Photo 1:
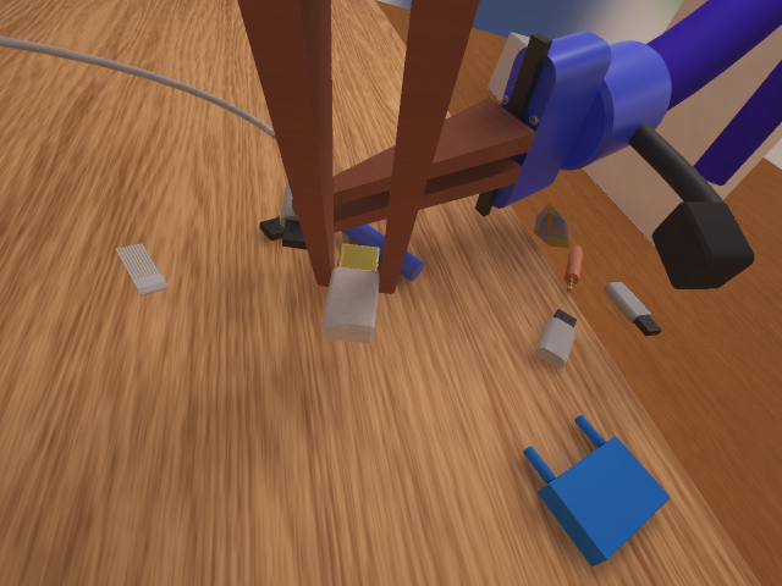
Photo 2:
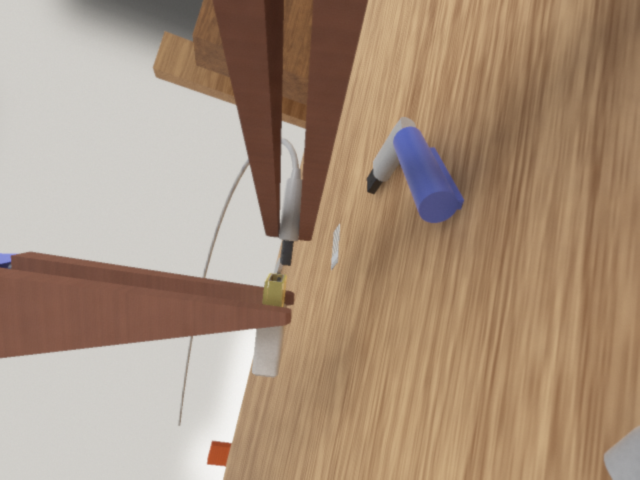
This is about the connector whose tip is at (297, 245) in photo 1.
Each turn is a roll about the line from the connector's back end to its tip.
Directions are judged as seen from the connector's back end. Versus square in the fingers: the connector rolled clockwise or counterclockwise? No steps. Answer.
counterclockwise
